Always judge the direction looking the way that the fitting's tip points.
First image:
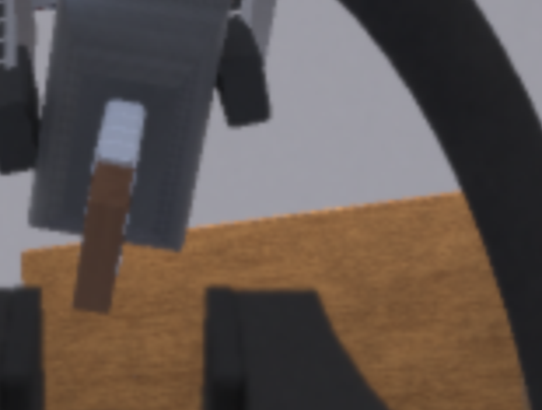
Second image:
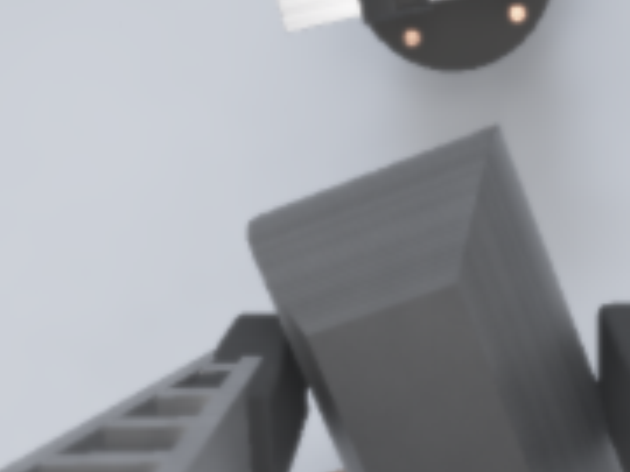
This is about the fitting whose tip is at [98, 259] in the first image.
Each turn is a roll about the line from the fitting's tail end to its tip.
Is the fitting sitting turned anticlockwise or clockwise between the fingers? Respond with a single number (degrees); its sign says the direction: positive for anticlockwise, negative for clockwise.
19.9
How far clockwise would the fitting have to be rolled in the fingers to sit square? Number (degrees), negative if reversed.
19.9
